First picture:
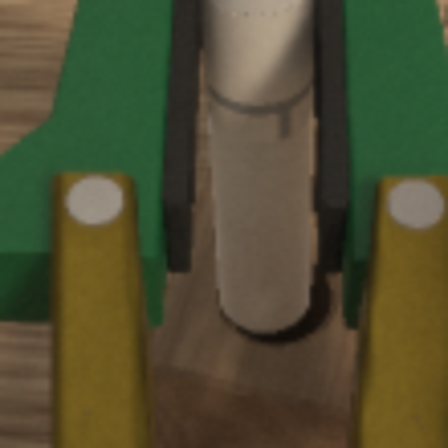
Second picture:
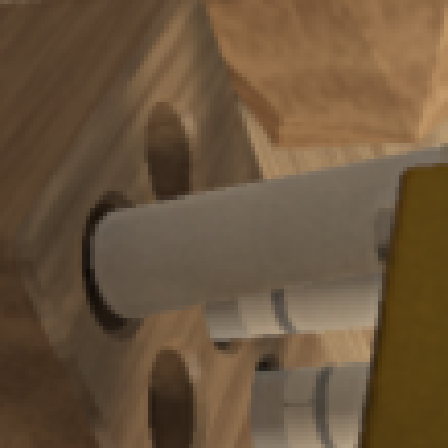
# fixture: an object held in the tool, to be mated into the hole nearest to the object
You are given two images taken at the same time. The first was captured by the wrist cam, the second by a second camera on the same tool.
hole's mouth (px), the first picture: (277, 292)
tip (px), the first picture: (265, 299)
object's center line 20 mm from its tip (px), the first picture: (262, 197)
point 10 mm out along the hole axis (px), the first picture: (279, 250)
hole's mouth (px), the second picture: (118, 265)
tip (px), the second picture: (115, 266)
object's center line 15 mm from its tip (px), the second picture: (254, 238)
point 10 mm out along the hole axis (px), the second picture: (209, 256)
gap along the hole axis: 0.6 mm
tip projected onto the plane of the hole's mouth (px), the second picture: (109, 267)
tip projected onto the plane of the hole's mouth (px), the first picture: (264, 301)
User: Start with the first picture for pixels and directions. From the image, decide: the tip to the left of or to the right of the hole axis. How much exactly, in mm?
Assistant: 1.6 mm left
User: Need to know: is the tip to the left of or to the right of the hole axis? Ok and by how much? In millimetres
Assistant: 1.6 mm left
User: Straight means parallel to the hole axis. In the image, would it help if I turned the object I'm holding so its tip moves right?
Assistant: No
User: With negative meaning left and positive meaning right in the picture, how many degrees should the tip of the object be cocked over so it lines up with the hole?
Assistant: -2°
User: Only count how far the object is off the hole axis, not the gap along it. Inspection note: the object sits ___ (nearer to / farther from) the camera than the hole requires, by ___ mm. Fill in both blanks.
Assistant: Nearer to, 1.4 mm
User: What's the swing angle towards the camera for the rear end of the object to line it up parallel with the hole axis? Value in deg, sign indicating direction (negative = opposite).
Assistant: 5
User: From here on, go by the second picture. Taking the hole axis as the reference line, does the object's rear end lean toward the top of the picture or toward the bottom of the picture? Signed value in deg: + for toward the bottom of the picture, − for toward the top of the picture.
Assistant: -5
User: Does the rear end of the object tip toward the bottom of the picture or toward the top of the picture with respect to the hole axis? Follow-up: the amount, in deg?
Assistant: 5 degrees up
